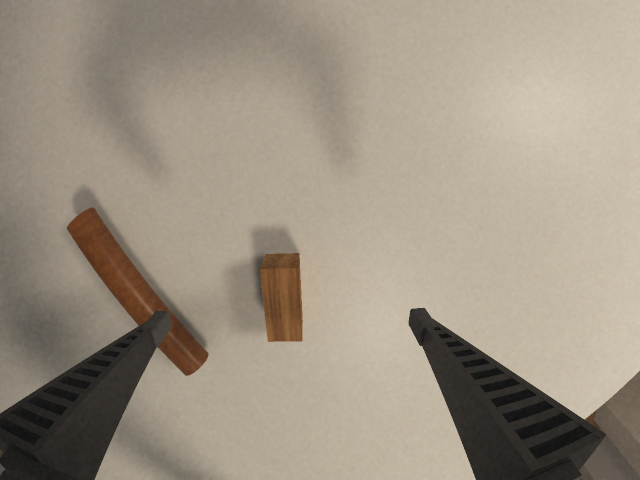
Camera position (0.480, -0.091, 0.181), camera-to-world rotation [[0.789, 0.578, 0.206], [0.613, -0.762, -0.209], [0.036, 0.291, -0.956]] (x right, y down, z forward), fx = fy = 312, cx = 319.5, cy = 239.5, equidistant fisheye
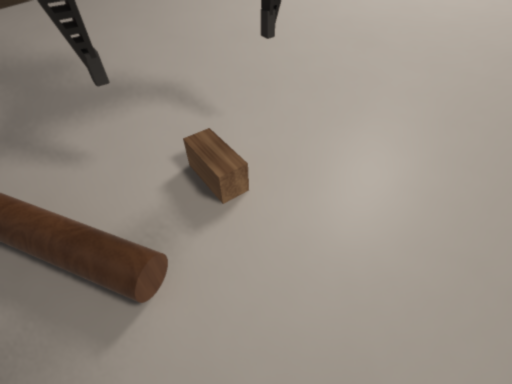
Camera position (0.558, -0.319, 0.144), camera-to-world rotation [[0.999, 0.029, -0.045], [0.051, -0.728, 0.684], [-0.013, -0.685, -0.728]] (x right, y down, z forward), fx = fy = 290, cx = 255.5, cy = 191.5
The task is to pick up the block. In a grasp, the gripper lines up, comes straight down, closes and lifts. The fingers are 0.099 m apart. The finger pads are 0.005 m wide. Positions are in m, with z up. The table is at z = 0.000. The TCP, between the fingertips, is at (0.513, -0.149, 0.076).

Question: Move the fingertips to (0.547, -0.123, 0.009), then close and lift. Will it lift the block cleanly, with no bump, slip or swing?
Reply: No

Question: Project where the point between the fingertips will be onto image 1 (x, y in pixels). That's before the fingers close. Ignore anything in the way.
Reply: (364, 261)

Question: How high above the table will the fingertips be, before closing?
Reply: 0.009 m

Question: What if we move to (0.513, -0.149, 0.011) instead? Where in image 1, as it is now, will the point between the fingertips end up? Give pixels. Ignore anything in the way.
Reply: (293, 262)

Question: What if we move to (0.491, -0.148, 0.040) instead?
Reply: (256, 257)

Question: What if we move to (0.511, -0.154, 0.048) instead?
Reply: (281, 297)

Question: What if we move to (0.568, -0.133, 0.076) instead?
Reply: (410, 357)

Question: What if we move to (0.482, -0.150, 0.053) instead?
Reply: (231, 259)

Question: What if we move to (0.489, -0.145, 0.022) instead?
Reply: (261, 240)

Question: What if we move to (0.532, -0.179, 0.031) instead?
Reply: (288, 332)

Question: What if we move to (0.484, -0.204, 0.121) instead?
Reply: (130, 436)
